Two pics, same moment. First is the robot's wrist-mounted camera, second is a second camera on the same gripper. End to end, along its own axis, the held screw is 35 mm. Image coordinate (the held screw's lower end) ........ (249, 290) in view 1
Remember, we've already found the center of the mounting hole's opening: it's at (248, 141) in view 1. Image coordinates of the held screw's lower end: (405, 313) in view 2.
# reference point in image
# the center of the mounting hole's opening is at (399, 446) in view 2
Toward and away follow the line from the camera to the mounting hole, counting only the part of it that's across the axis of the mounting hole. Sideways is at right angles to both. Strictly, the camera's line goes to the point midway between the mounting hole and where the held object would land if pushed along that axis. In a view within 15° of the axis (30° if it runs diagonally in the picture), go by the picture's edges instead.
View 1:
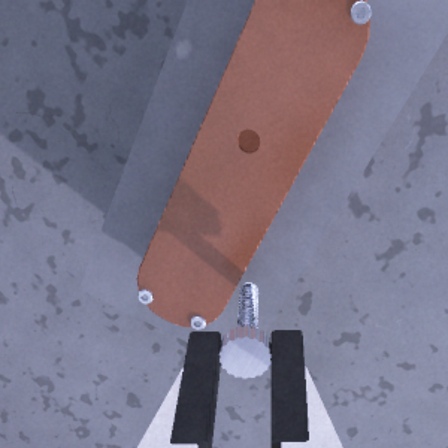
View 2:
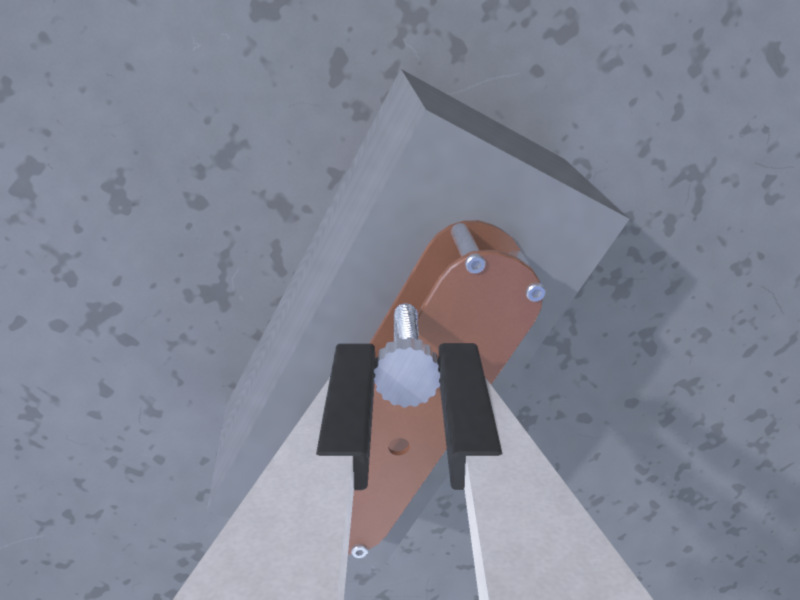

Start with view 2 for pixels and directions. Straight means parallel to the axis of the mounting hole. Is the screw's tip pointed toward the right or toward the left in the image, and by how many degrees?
Toward the right, 5°
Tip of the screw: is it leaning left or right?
Right.
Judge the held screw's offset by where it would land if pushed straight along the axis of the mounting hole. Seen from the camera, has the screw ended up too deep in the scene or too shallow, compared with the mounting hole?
Too shallow
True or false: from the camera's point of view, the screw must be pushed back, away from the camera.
True
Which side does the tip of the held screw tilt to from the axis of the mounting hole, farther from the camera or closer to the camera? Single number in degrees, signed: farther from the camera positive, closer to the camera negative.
7
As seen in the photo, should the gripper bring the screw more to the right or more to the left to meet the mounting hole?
It should bring it more to the left.
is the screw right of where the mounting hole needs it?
yes
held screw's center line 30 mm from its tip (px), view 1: (246, 347)
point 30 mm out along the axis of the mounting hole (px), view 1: (230, 170)
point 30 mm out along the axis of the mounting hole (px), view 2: (412, 524)
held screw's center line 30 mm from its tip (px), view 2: (406, 367)
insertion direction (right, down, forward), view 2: [-0.11, -0.47, 0.88]
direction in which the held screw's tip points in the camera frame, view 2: [0.00, -0.38, 0.93]
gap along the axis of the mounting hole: 1.4 mm
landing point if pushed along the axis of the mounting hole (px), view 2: (405, 310)
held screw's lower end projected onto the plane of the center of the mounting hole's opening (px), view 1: (249, 288)
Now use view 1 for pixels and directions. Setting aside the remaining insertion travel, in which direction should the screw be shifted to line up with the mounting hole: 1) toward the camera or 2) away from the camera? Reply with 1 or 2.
1
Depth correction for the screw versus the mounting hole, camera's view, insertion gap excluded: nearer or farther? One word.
nearer
